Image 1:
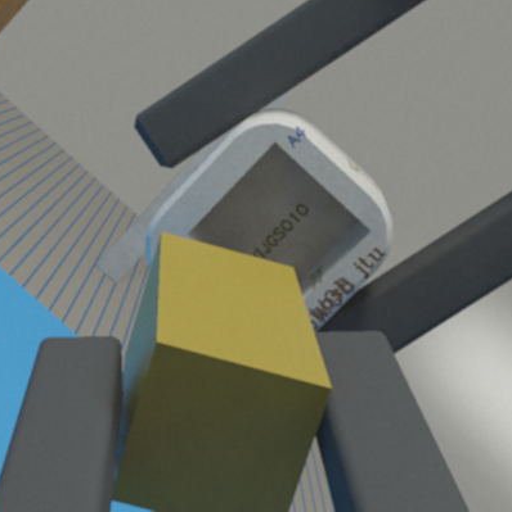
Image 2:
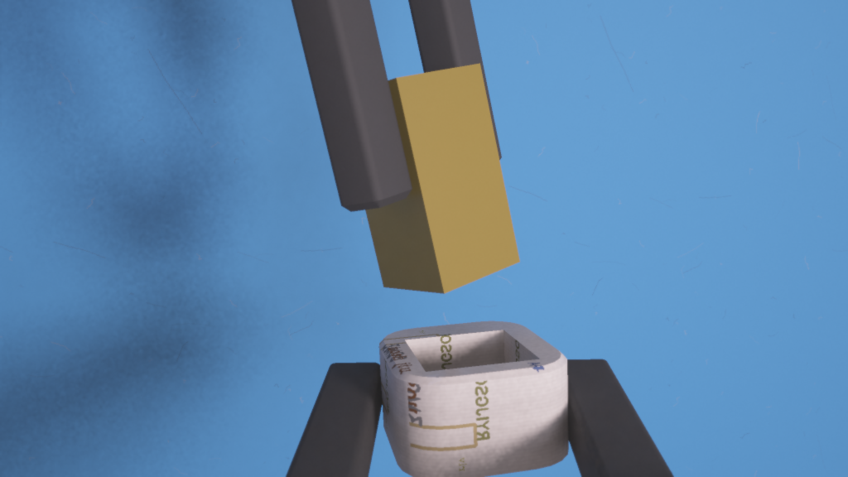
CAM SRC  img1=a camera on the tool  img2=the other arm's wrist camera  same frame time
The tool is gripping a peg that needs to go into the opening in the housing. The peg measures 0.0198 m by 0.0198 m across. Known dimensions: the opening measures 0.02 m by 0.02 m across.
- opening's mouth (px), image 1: (278, 232)
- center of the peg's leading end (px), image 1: (208, 311)
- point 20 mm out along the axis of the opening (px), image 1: (272, 261)
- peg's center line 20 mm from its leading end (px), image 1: (212, 370)
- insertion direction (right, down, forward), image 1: [0.14, -0.11, 0.98]
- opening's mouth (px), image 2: (468, 348)
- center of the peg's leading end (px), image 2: (450, 274)
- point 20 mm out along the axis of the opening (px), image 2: (463, 240)
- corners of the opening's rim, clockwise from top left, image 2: (404, 340), (503, 329), (540, 359), (425, 371)
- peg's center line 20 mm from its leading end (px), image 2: (429, 176)
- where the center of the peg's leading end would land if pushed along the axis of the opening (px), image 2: (453, 329)
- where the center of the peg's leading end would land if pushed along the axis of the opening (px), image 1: (215, 292)

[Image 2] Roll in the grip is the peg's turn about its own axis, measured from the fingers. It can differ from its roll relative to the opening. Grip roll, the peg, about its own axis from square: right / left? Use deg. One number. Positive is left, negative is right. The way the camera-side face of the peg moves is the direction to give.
17

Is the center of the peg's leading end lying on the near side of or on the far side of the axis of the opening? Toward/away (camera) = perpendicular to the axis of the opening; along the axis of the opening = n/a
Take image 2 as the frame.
far side

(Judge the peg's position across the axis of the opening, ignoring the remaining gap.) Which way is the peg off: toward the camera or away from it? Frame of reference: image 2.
Away from the camera, 13.4 mm.

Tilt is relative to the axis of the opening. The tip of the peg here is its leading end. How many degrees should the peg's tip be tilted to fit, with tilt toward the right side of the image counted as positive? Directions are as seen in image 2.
-10°

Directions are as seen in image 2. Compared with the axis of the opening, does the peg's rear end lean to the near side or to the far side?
near side

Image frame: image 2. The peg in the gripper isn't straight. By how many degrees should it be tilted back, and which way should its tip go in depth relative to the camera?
3°, tip toward the camera

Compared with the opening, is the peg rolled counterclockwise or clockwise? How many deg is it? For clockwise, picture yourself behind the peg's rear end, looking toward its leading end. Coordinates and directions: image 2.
26° counterclockwise
